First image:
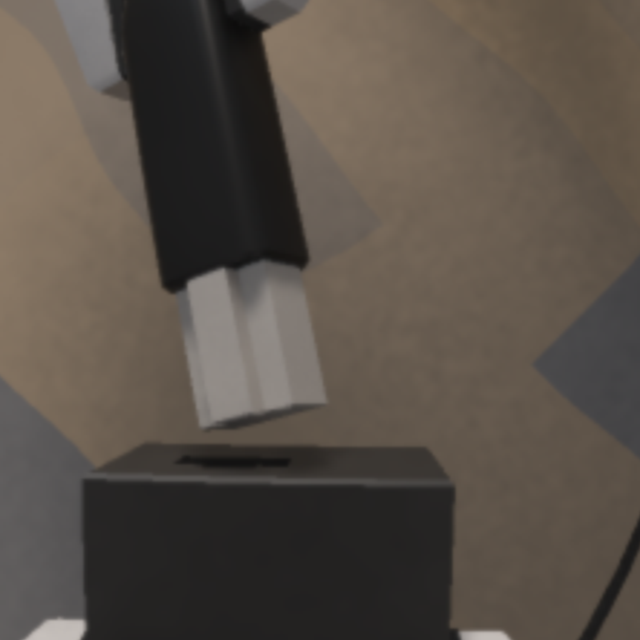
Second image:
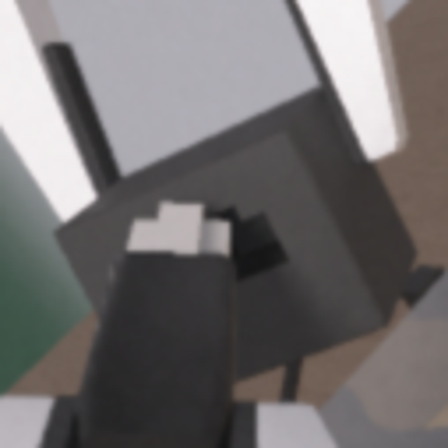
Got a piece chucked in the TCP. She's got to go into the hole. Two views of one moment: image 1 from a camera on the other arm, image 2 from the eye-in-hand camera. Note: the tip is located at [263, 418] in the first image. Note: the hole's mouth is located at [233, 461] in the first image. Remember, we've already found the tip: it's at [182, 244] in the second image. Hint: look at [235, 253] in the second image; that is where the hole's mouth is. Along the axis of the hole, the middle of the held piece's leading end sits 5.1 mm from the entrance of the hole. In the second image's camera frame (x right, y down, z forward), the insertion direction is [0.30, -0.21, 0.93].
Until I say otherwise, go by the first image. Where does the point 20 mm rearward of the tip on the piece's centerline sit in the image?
[228, 234]
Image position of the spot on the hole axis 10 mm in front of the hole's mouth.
[234, 368]
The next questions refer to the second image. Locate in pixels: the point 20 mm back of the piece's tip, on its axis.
[171, 316]
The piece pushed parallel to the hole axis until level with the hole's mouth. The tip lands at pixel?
[194, 231]
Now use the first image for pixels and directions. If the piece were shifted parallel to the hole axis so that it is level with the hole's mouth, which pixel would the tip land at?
[263, 467]
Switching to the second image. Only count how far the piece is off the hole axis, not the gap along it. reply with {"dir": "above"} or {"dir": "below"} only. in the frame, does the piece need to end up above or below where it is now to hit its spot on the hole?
{"dir": "below"}
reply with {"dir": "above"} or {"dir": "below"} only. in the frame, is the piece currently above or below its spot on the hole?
{"dir": "above"}
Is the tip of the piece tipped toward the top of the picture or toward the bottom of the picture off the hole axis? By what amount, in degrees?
3° up
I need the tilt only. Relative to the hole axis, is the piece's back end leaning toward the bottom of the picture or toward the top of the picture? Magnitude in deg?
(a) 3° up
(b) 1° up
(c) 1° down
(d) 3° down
d
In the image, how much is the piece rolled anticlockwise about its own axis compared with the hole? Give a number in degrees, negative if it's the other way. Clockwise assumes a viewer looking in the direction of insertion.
-29
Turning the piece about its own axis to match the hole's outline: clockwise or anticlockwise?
anticlockwise
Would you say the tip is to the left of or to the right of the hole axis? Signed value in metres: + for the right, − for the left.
-0.0054
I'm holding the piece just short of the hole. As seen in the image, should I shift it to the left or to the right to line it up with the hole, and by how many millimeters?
To the right, 5.4 mm
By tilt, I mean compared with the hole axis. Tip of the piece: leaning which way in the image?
Left
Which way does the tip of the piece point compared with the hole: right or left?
Left
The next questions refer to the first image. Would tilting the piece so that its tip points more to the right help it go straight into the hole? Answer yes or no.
no
